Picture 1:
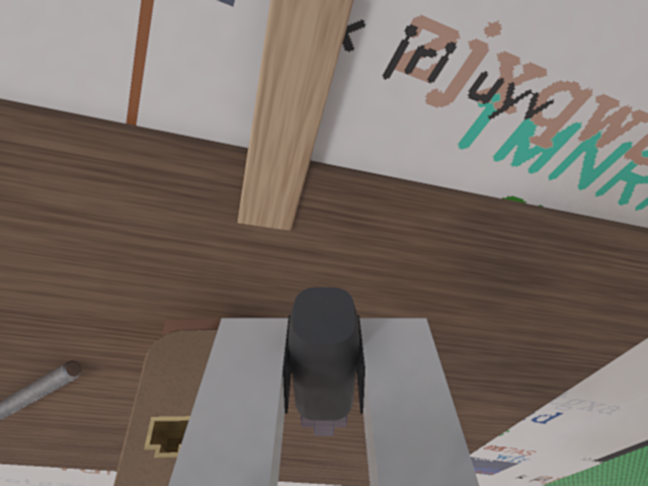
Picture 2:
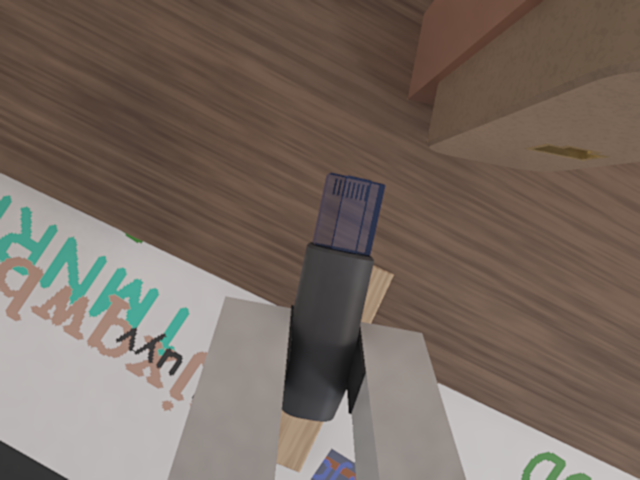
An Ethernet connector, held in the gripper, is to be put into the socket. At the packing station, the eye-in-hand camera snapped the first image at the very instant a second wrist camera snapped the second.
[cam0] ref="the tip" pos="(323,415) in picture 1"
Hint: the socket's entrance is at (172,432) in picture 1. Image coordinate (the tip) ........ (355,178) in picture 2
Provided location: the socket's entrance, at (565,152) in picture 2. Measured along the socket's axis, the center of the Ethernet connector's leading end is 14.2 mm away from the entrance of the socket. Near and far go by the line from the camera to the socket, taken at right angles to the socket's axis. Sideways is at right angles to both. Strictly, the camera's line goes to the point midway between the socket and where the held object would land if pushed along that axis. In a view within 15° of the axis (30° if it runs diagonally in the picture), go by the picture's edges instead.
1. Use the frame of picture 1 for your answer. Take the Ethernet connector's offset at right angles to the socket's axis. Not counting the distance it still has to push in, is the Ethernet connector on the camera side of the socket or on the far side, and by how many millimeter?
On the camera side, 21 mm.
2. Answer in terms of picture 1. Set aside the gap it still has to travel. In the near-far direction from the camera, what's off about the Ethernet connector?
It's too near the camera.
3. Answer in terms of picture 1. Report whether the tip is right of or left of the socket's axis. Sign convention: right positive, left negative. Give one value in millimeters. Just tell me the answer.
+39
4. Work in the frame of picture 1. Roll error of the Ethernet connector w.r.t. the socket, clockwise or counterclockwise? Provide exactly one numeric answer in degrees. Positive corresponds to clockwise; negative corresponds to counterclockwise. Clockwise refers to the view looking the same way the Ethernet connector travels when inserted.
+1
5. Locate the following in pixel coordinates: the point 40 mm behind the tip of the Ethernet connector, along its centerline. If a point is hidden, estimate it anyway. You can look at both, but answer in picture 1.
(323,339)
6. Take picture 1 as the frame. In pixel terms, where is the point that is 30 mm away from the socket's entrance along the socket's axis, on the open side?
(140,388)
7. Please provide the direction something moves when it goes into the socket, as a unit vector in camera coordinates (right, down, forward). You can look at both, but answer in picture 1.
[0.02, 0.65, 0.76]
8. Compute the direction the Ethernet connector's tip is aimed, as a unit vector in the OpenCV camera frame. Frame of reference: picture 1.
[0.00, 0.65, 0.76]
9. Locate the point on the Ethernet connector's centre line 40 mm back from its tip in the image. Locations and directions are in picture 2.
(315,364)
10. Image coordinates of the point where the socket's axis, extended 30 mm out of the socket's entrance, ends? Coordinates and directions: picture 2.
(536,287)
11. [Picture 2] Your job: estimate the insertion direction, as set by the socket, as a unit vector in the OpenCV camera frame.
[0.18, -0.98, -0.06]
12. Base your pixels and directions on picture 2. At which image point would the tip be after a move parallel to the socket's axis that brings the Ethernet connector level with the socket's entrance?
(368,110)
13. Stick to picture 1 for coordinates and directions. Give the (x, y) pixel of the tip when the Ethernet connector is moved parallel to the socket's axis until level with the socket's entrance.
(325,434)
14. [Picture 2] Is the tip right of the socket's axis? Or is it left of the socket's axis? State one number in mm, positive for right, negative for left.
-41
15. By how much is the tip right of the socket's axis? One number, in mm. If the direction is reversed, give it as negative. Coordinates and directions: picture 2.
-41
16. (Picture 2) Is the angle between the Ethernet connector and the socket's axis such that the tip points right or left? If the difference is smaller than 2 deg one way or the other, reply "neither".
neither
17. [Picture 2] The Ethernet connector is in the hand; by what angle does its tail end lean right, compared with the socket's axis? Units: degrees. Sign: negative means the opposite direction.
-1
